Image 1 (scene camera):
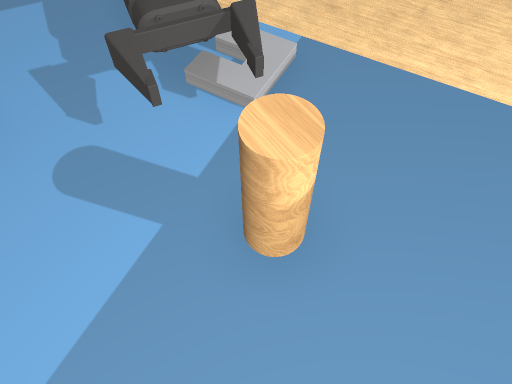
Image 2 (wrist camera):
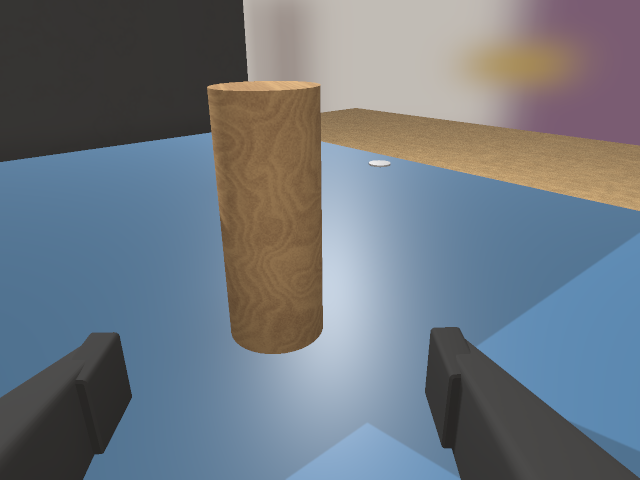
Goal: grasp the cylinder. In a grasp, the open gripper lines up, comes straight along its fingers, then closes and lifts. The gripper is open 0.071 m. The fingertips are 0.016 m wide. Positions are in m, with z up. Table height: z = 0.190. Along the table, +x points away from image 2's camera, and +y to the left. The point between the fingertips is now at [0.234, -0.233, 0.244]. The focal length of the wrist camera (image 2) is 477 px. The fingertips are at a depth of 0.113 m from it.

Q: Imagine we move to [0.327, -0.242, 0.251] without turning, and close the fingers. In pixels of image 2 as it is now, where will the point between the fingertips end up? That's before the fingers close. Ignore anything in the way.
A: [316, 208]

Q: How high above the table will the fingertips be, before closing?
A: 0.061 m

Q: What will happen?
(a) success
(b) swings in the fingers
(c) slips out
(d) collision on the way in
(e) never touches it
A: d
